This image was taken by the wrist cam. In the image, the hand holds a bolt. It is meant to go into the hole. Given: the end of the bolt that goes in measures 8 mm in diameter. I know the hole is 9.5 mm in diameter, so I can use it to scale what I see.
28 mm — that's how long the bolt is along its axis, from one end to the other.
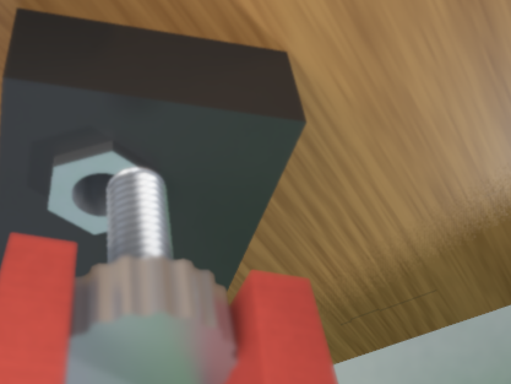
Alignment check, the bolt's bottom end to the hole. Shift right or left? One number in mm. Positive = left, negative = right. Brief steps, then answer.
Tip at (136, 188), hole at (102, 195)
Gap along the axis ≈ 8.1 mm
Pushed straight in, it lands at (135, 147)
Its miss has a component of 32.2 px right
Scale that way ≈ 6.81 px/mm
Offset = 32.2 / 6.81 = 4.7 mm
Answer: 4.7
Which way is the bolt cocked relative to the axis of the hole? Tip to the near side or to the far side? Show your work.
Tip at (136, 188)
20 mm back along its center line: (143, 307)
If it were straight, that would be at (137, 312)
The difference has a component of 4.6 px to the near side
At about 5.13 px/mm, that's 4.6 / 5.13 = 0.9 mm
Its rear end leans asin(0.9 / 20) = 3° that way, so its tip points to the far side
Answer: Far side
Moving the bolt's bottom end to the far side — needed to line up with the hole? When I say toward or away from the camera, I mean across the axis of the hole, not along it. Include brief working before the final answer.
Tip at (136, 188), hole at (102, 195)
Gap along the axis ≈ 8.1 mm
Pushed straight in, it lands at (135, 147)
Its miss has a component of 48.1 px to the near side
Scale that way ≈ 4.94 px/mm
Offset = 48.1 / 4.94 = 9.7 mm
Answer: Yes
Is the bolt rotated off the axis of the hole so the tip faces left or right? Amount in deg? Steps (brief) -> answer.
Tip at (136, 188)
20 mm back along its center line: (143, 307)
If it were straight, that would be at (137, 312)
The difference has a component of 5.2 px right
At about 8.8 px/mm, that's 5.2 / 8.8 = 0.6 mm
Its rear end leans asin(0.6 / 20) = 2° that way, so its tip points left
Answer: Left, 2°
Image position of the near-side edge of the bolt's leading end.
(136, 166)
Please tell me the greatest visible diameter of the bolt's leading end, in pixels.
57 px
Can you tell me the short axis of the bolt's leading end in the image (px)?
42 px
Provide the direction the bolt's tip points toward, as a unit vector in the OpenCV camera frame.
[-0.05, -0.69, 0.72]
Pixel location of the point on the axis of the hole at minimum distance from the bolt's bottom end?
(101, 235)
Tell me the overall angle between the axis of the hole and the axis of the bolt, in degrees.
3°
